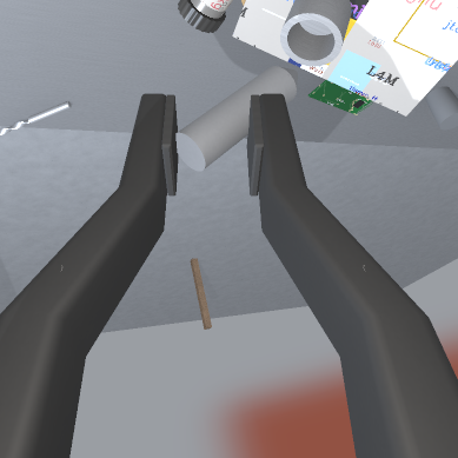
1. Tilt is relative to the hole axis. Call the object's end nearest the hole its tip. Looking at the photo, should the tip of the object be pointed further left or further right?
It should be pointed further left.

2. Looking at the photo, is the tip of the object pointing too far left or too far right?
It's pointing too far right.

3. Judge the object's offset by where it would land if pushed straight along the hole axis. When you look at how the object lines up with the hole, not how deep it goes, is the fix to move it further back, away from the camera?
No

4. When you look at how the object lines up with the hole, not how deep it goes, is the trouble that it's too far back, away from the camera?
Yes

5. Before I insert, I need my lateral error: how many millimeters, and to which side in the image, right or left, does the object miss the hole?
1.0 mm, left

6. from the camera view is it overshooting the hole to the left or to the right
to the left
